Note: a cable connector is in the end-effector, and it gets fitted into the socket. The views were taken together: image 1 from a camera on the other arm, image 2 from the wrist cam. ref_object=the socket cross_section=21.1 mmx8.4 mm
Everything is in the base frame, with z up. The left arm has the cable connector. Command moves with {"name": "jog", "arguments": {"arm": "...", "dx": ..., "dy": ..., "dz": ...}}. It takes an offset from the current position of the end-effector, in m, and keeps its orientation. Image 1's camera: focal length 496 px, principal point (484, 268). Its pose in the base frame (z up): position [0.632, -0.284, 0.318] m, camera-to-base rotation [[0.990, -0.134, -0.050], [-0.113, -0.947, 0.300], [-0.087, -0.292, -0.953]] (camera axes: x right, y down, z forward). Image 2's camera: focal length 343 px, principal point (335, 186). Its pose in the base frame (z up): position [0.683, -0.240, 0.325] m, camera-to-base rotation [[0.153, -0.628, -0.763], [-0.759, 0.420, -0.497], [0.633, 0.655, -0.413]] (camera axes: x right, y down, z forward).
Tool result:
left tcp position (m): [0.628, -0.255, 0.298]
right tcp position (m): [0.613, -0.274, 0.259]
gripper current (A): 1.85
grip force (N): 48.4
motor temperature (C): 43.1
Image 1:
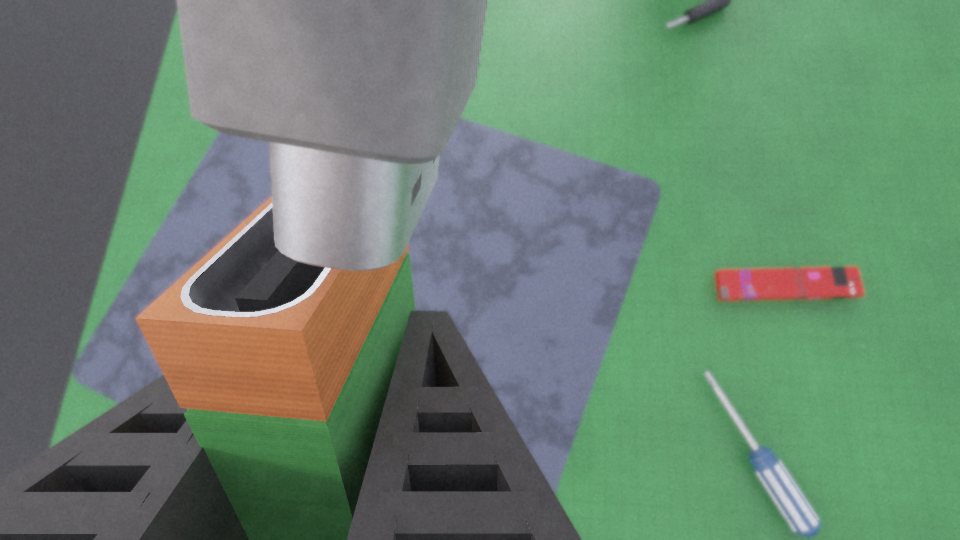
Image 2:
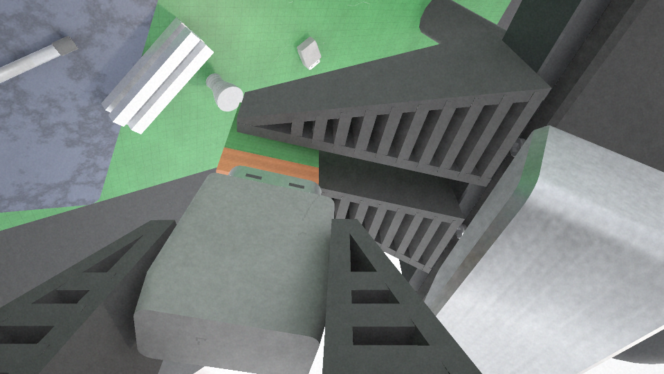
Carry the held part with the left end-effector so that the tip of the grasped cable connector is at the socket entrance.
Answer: {"name": "jog", "arguments": {"arm": "left", "dx": -0.007, "dy": 0.000, "dz": -0.004}}
